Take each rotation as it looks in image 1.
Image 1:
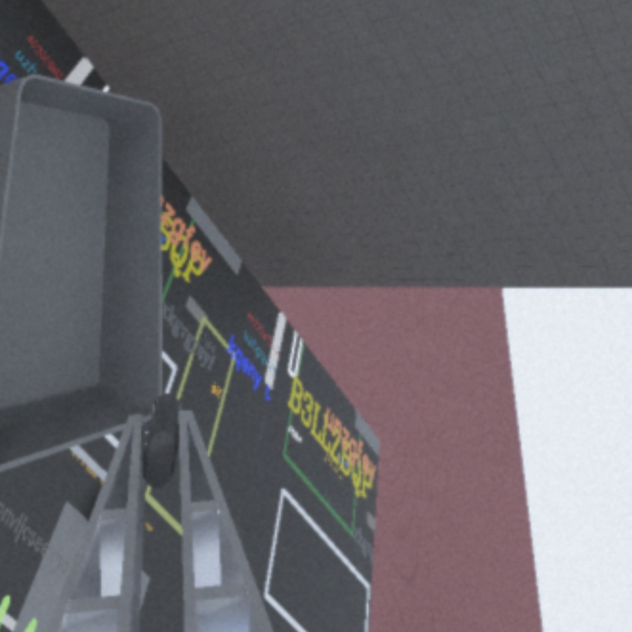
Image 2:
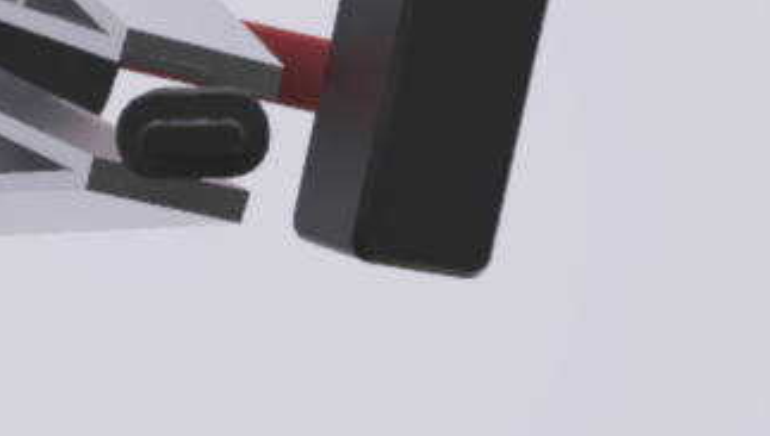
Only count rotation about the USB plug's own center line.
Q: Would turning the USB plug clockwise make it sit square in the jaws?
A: no
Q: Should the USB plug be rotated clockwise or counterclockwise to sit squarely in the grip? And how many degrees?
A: counterclockwise, 16 degrees
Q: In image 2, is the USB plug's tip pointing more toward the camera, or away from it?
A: toward
